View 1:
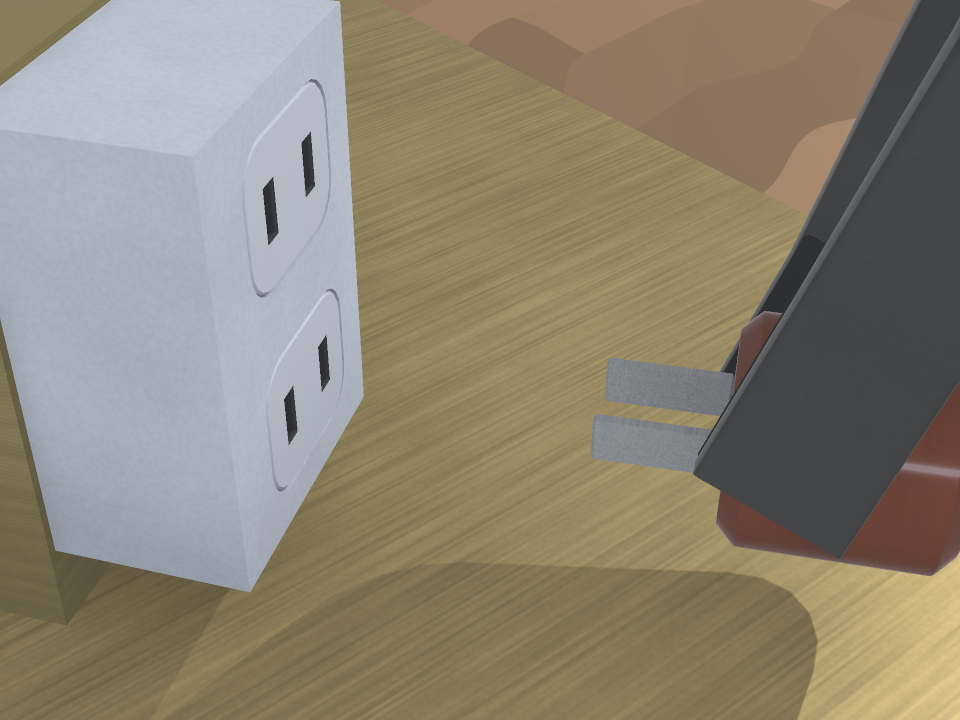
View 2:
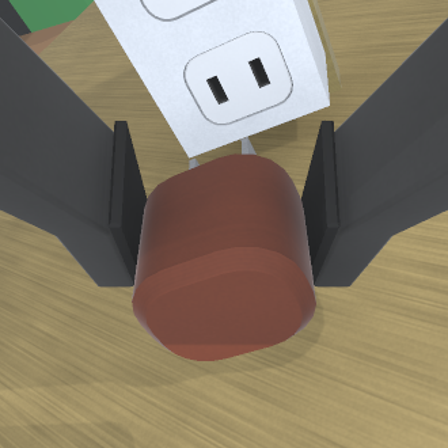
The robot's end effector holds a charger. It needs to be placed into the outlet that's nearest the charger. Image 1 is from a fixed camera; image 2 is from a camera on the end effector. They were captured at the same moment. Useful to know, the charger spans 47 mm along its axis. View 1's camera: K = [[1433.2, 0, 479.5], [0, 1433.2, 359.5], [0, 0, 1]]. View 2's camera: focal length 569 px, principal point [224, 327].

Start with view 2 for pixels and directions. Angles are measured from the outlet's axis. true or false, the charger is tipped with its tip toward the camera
false
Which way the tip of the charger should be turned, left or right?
It should be turned to the right.
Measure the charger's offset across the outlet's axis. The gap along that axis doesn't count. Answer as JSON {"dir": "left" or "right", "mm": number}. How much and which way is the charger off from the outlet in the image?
{"dir": "left", "mm": 1.8}
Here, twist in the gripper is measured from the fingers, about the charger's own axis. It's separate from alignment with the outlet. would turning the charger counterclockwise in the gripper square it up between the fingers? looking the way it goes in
no
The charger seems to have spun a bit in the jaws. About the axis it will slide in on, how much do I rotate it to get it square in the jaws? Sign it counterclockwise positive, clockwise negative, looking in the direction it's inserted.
-25°
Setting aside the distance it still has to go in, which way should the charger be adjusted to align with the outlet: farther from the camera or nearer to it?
Farther
